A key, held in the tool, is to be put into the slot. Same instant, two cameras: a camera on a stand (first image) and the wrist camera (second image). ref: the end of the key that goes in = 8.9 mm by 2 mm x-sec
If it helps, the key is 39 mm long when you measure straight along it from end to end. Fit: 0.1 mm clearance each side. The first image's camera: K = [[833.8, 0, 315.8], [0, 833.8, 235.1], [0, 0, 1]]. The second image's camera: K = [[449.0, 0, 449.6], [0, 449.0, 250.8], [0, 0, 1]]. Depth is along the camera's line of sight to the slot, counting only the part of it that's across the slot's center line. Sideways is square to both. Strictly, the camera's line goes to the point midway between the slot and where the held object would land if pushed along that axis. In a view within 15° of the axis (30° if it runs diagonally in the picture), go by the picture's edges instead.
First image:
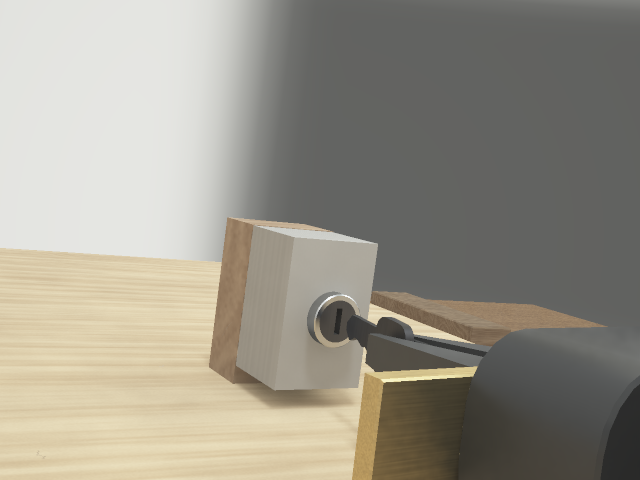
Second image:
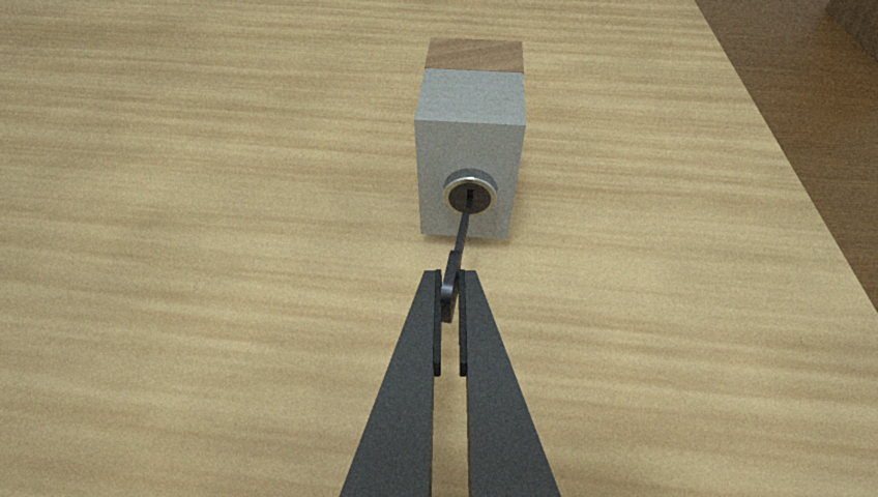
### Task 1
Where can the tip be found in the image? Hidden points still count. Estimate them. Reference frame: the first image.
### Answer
(349, 325)
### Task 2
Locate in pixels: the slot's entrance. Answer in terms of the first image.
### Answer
(338, 321)
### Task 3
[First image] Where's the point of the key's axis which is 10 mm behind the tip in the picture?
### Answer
(362, 333)
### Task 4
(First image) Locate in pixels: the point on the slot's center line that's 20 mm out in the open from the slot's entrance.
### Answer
(370, 335)
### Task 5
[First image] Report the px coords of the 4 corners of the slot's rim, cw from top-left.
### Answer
(337, 308), (342, 308), (339, 334), (333, 334)
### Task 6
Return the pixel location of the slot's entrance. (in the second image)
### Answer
(469, 198)
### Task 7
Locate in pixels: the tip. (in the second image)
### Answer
(466, 215)
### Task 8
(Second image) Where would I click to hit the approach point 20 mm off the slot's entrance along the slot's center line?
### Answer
(466, 242)
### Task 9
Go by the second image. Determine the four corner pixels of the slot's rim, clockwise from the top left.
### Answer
(467, 189), (473, 189), (472, 208), (466, 208)
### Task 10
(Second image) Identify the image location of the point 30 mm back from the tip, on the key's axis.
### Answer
(450, 288)
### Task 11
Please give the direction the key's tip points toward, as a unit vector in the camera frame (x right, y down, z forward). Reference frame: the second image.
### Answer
[0.18, -0.77, 0.61]
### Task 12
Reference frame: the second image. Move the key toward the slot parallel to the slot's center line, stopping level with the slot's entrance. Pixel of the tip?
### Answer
(467, 197)
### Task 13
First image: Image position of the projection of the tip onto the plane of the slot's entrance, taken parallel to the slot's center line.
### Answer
(336, 320)
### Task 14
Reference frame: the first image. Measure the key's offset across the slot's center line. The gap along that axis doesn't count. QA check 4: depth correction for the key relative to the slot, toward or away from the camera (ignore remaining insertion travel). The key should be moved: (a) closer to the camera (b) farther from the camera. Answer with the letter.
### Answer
b
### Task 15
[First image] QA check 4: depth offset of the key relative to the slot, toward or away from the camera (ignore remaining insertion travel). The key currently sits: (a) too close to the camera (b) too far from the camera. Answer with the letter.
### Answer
a
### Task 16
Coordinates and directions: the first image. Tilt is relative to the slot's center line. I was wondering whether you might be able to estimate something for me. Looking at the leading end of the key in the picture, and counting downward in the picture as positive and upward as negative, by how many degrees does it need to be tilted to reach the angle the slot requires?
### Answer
+3°
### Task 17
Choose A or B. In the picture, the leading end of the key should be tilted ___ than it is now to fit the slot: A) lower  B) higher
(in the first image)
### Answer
A
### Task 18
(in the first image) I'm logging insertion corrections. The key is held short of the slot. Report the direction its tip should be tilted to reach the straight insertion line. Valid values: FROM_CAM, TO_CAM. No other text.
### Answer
TO_CAM
